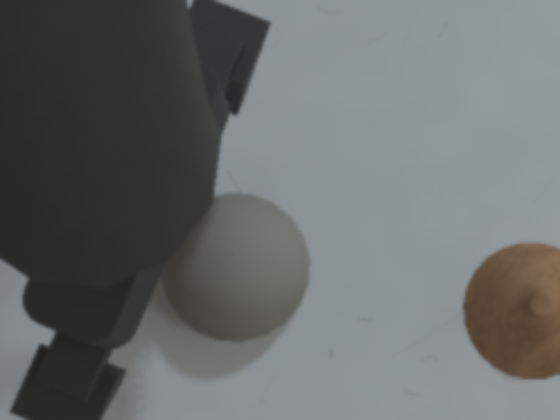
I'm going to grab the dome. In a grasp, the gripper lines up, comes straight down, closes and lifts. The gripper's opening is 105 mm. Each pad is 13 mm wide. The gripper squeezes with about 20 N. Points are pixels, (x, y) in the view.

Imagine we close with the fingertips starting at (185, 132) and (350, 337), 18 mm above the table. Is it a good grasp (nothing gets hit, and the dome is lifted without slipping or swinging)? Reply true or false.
false
